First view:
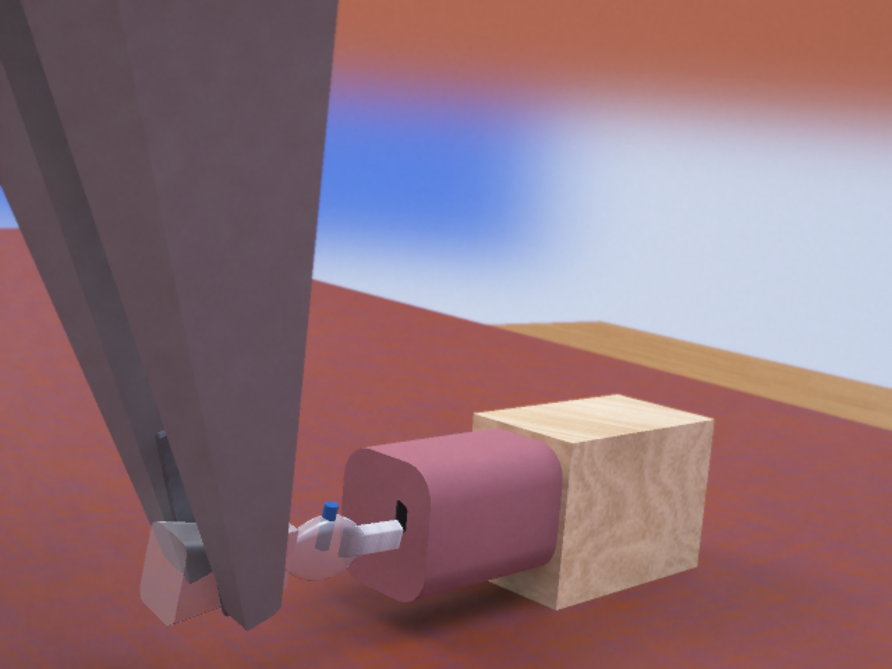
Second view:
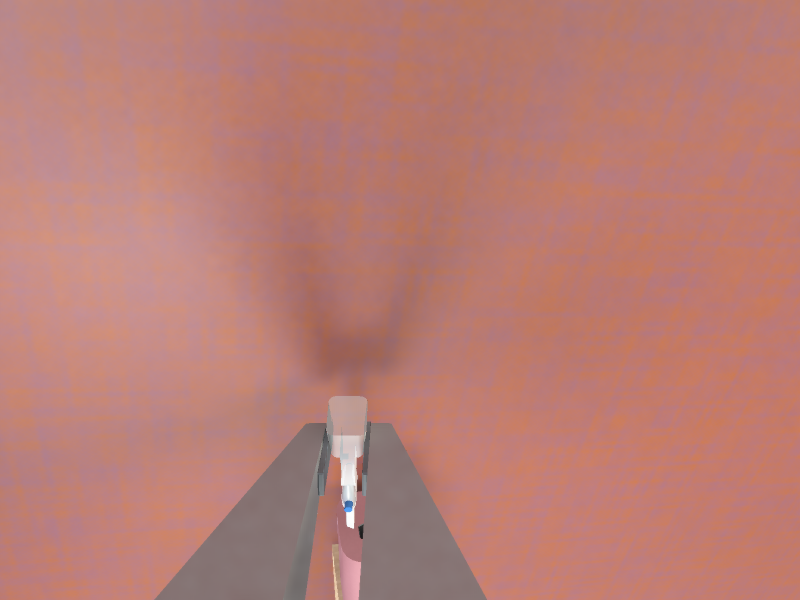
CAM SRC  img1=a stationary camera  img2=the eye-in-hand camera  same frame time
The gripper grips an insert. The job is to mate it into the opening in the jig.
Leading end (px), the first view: (397, 536)
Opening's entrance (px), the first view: (401, 518)
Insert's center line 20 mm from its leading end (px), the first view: (306, 550)
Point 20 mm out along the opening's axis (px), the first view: (312, 536)
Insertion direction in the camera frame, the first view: [0.72, -0.05, 0.69]
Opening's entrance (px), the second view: (363, 531)
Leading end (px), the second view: (350, 520)
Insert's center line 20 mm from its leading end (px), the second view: (349, 479)
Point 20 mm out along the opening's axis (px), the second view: (362, 488)
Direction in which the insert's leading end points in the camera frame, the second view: [-0.02, 0.78, 0.62]
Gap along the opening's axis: 4 mm
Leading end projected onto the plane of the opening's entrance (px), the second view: (351, 529)
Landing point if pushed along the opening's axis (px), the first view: (414, 532)
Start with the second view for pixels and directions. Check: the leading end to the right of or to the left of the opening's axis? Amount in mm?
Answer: 4 mm left
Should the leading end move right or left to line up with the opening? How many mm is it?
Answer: 4 mm right
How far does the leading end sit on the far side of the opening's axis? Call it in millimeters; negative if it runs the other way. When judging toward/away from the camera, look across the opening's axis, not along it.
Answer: 1
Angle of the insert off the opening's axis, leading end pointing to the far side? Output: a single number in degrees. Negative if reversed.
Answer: 2.6
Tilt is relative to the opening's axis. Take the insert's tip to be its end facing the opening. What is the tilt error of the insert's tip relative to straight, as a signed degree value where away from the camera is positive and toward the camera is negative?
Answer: +2.6°
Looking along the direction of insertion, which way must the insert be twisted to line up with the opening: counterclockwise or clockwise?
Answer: counterclockwise
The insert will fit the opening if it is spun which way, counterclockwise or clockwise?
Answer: counterclockwise
